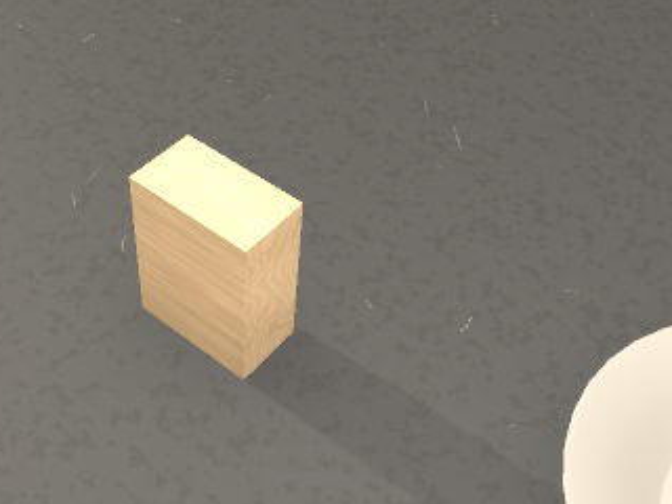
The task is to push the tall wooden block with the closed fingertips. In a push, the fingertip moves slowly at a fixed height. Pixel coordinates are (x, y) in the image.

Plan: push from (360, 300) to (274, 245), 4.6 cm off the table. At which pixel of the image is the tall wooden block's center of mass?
(216, 259)

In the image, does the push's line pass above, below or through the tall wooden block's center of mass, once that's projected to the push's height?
Above it

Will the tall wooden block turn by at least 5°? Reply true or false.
true
